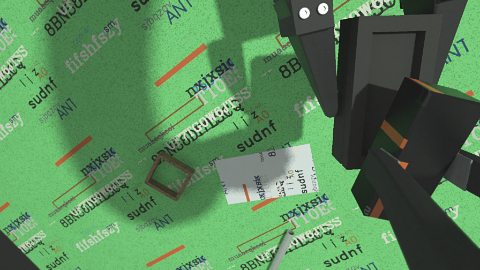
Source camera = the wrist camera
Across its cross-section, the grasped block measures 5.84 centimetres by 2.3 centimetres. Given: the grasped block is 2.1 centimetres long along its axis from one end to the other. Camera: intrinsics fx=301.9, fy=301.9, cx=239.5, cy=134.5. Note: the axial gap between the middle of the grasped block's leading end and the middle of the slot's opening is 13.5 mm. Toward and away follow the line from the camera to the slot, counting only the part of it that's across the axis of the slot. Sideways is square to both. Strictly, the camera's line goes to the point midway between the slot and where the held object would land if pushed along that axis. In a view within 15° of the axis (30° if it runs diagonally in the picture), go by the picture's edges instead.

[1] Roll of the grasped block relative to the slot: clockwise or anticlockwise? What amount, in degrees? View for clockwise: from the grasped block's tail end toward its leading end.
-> Clockwise, 14.4°

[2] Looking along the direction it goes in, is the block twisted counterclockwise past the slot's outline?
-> No.

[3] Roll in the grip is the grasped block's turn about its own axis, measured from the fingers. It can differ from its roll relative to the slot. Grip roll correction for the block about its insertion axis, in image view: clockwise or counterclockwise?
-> counterclockwise

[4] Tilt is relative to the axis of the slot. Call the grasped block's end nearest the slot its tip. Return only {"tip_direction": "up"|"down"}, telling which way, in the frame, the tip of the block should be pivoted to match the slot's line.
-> {"tip_direction": "down"}

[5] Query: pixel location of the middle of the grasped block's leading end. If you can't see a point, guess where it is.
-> [398, 143]

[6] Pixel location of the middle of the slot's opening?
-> [391, 97]

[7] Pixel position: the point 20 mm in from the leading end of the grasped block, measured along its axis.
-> [420, 166]

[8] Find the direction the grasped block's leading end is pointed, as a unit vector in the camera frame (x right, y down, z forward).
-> [0.02, -0.43, 0.90]

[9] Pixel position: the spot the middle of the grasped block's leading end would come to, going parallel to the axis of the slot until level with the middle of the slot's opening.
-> [383, 134]

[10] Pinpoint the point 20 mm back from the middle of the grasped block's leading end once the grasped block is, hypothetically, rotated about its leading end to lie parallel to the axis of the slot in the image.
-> [426, 159]
